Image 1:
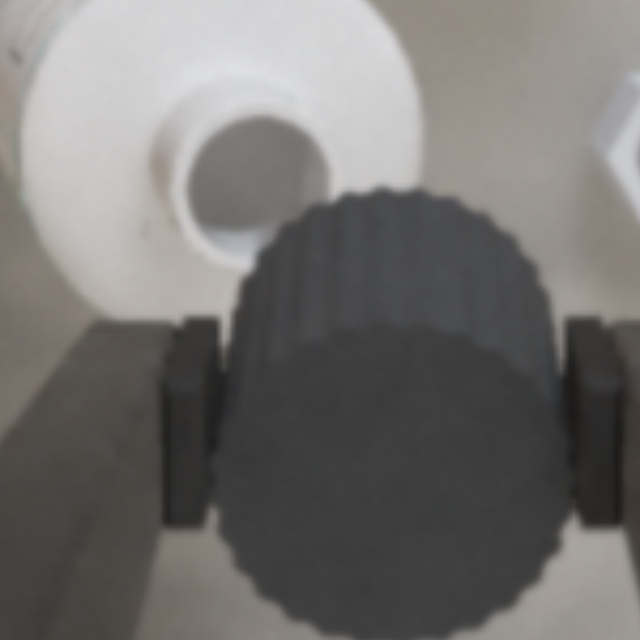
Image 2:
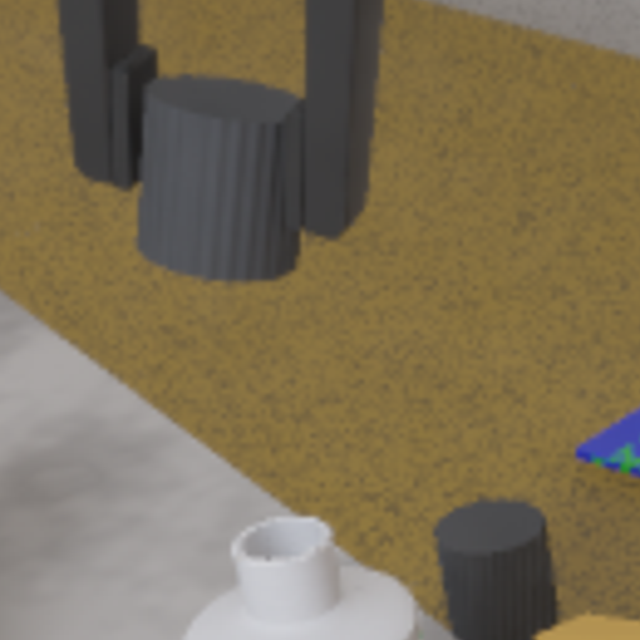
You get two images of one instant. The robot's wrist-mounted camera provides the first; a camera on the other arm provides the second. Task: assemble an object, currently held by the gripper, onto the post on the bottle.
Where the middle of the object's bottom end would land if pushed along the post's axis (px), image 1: x=261, y=188
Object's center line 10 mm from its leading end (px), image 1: x=392, y=413
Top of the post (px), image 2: x=281, y=539
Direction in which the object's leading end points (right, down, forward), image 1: [0.00, -0.37, 0.93]
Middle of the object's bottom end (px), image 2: x=217, y=254
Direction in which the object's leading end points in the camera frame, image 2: [-0.19, 0.87, 0.45]
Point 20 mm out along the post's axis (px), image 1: x=319, y=256
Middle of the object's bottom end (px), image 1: x=392, y=337
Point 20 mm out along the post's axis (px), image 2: x=250, y=399
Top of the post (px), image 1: x=259, y=188
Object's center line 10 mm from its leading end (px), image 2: x=224, y=172
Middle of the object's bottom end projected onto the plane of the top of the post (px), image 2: x=280, y=539

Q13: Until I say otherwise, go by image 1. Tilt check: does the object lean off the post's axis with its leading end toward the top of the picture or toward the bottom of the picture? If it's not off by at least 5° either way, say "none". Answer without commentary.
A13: Up

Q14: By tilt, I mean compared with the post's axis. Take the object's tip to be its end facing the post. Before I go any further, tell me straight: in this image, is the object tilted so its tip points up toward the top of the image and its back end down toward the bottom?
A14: Yes

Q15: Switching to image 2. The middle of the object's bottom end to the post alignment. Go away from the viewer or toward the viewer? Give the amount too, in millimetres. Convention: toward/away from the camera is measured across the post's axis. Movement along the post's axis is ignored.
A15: 0.1 mm toward
